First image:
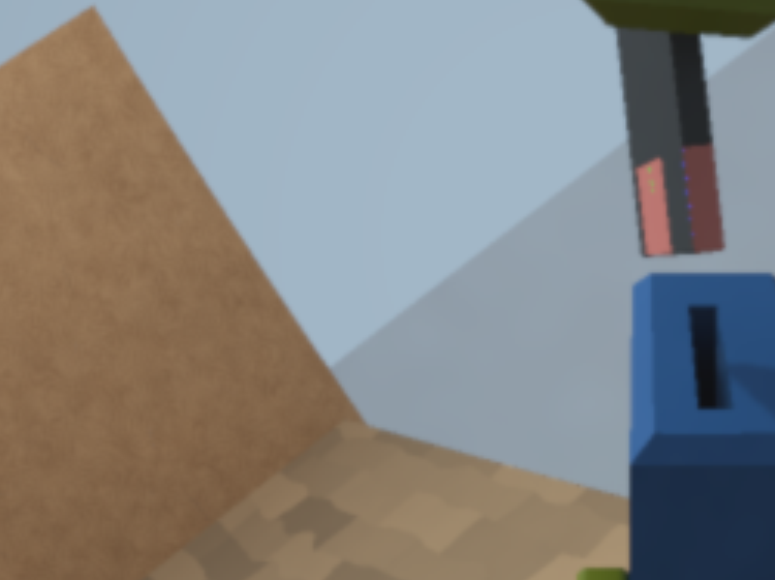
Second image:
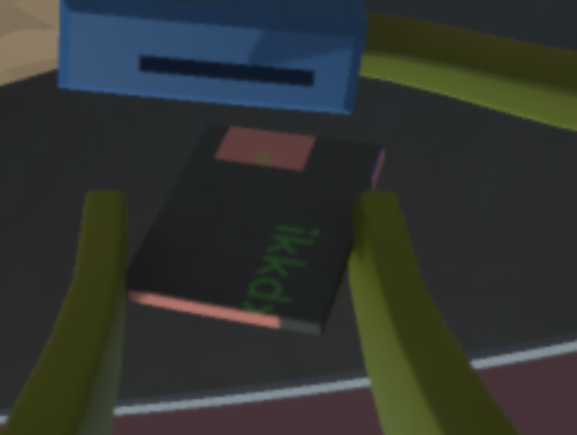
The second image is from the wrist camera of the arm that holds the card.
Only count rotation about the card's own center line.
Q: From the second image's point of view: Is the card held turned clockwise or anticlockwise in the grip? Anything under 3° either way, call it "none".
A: anticlockwise
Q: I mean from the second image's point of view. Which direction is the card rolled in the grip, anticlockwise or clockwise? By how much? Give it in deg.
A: 7° anticlockwise
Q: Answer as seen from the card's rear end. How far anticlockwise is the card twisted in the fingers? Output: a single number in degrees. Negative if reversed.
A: 7
